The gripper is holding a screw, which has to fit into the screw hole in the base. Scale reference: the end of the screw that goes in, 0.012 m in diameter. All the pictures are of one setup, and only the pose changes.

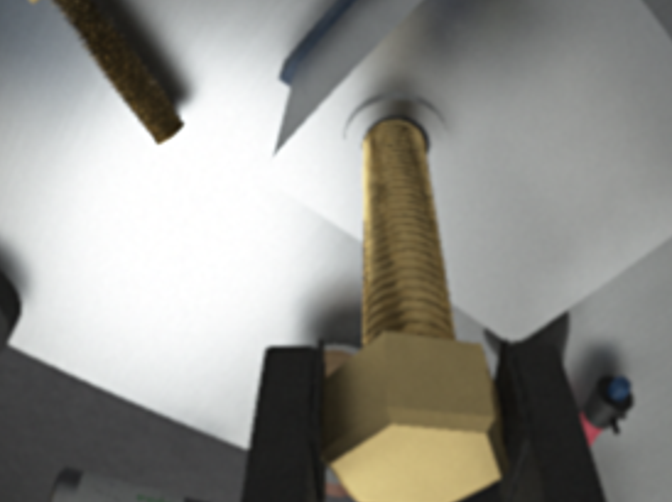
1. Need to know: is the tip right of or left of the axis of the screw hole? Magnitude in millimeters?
Left, 0.4 mm
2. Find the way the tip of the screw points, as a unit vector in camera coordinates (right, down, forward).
[-0.02, -0.74, 0.67]

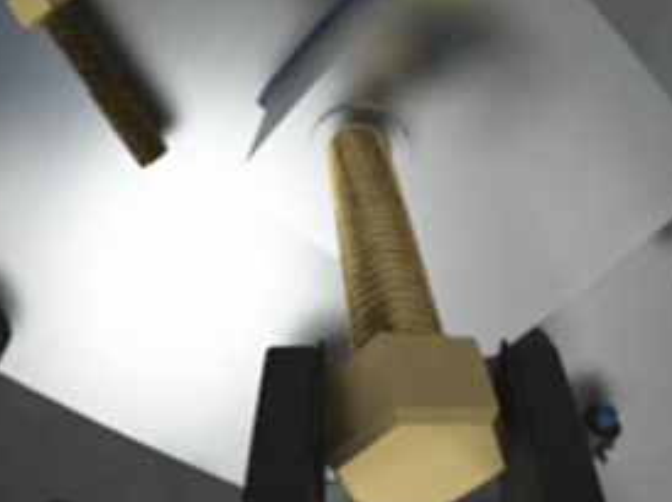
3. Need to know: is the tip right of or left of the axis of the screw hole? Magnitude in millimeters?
Left, 0.3 mm
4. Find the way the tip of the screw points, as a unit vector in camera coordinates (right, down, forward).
[-0.13, -0.73, 0.67]

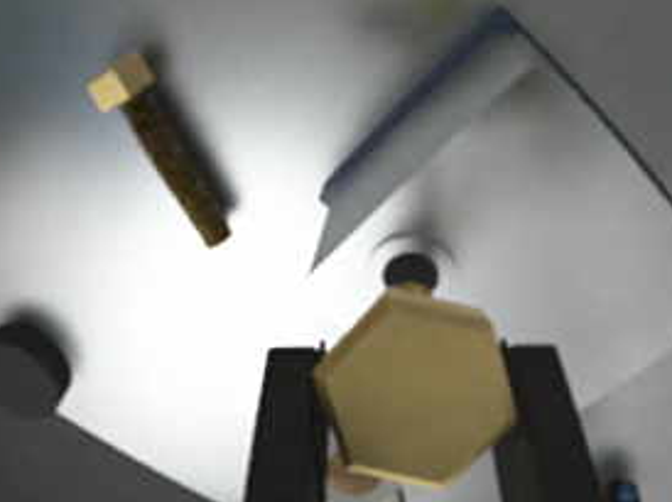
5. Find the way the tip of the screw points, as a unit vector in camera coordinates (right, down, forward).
[0.04, -0.20, 0.98]

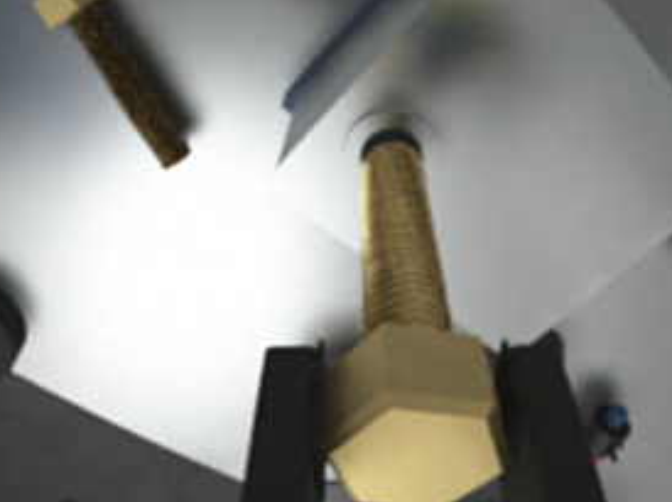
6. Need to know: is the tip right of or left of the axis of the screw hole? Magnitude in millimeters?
0.0 mm
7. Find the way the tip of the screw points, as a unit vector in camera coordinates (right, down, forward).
[-0.02, -0.68, 0.74]
